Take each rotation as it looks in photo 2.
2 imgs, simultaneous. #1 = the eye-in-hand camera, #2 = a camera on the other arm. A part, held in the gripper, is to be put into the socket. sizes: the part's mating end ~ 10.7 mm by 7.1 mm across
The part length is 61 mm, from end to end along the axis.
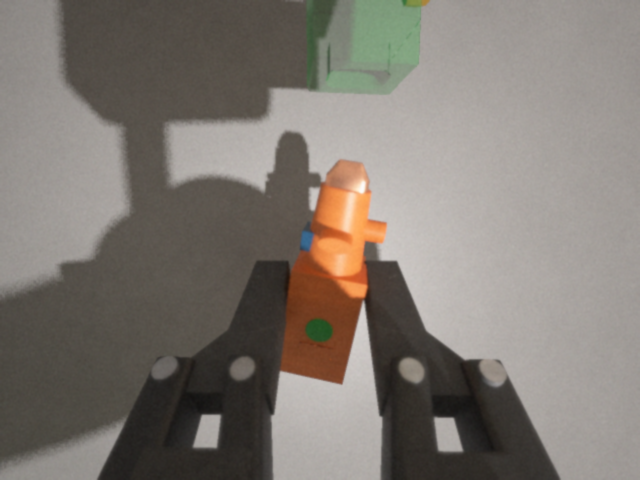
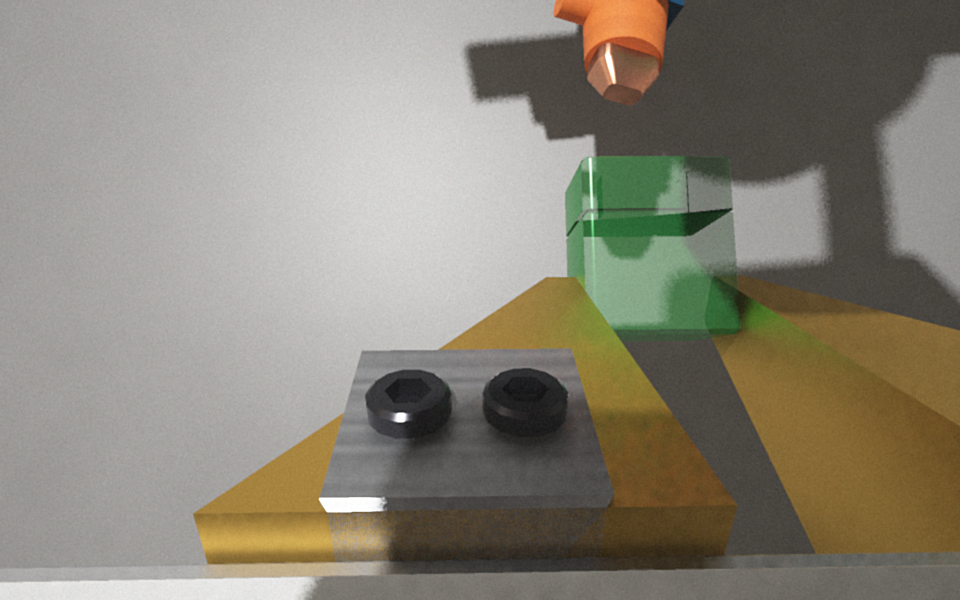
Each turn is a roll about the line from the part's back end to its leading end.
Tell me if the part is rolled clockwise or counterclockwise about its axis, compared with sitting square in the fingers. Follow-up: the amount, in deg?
6 deg clockwise

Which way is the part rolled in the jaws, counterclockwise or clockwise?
Clockwise
